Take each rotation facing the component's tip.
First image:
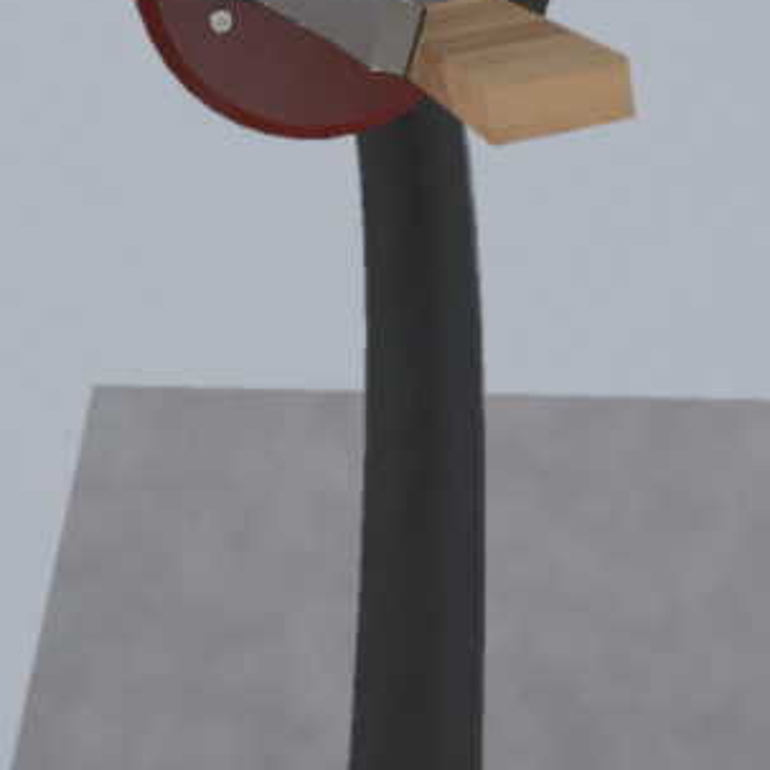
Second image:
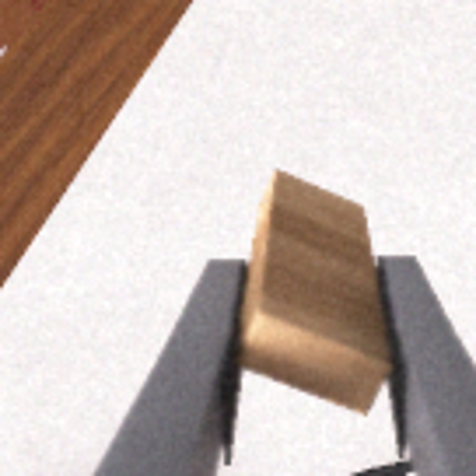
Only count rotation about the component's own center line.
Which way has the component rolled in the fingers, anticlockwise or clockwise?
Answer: Anticlockwise

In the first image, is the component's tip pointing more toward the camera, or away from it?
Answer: Toward

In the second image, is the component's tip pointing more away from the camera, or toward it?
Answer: Away
